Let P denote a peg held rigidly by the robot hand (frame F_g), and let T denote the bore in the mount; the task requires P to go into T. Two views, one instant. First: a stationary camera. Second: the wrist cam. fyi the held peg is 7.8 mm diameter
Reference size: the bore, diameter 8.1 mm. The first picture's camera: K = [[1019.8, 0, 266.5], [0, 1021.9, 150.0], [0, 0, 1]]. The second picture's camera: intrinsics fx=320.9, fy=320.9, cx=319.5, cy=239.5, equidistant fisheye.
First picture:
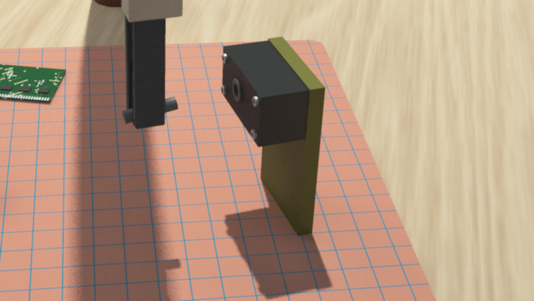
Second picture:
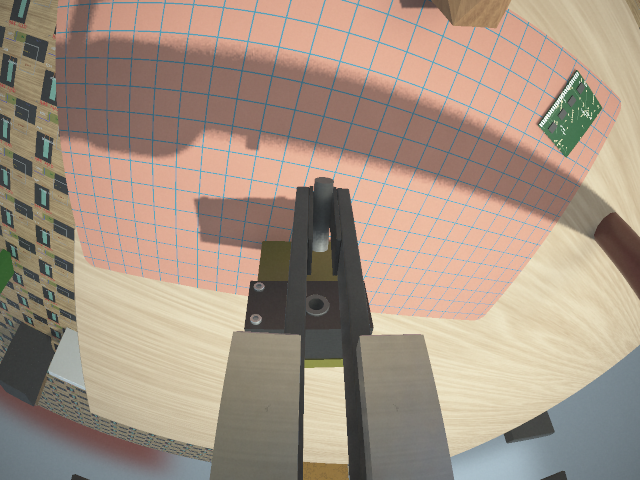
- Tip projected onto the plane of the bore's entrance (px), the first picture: (235, 94)
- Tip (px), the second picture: (319, 247)
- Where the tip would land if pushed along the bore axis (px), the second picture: (315, 300)
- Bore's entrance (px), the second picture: (316, 304)
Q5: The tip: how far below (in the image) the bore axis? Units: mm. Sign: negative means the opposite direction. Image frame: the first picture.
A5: 2
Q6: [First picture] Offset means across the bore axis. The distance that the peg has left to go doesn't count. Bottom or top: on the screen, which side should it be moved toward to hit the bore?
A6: top
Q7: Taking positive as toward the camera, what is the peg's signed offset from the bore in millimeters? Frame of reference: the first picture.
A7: -1 mm
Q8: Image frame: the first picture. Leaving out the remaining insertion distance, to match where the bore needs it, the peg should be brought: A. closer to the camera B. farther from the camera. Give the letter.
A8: A
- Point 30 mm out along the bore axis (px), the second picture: (319, 262)
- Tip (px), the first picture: (176, 102)
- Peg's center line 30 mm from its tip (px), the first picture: (126, 116)
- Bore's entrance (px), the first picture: (235, 90)
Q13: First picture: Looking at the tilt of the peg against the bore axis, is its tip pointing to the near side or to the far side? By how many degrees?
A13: Near side, 6°
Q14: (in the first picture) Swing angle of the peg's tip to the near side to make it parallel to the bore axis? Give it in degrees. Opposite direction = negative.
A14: -6
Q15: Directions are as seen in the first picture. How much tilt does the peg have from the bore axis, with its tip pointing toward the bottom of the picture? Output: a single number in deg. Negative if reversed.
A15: -7
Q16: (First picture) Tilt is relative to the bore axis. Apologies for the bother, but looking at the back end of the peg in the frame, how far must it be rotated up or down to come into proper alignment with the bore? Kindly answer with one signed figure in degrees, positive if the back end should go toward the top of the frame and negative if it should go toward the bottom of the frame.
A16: +7°
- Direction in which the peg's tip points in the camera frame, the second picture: [-0.06, 0.87, 0.50]
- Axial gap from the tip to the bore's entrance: 37 mm
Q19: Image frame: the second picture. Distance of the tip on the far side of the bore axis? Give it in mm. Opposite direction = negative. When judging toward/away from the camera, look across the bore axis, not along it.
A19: 2
